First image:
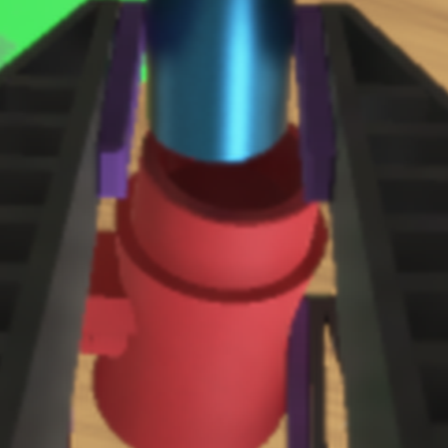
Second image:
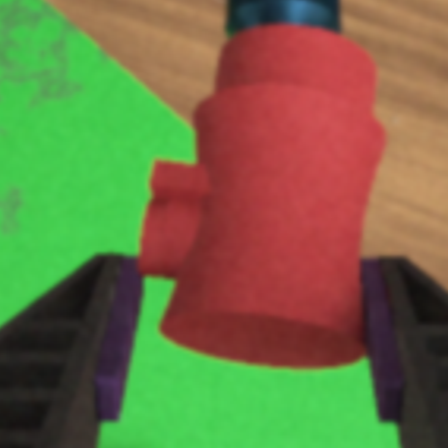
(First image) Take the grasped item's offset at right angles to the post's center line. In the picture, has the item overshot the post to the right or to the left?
It has overshot to the right.
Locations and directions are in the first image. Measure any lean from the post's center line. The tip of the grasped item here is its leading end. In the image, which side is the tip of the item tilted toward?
Right
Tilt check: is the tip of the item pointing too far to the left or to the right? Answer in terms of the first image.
right
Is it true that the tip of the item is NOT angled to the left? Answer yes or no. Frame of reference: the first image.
yes
